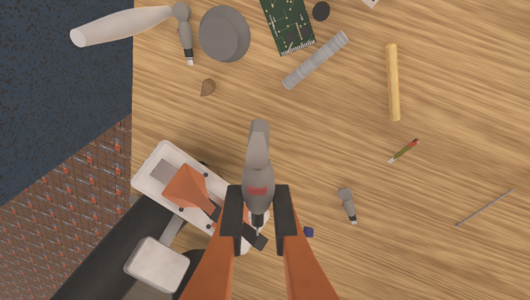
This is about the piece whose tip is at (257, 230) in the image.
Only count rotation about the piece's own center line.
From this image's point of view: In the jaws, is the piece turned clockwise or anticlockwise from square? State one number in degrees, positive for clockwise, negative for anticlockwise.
+4
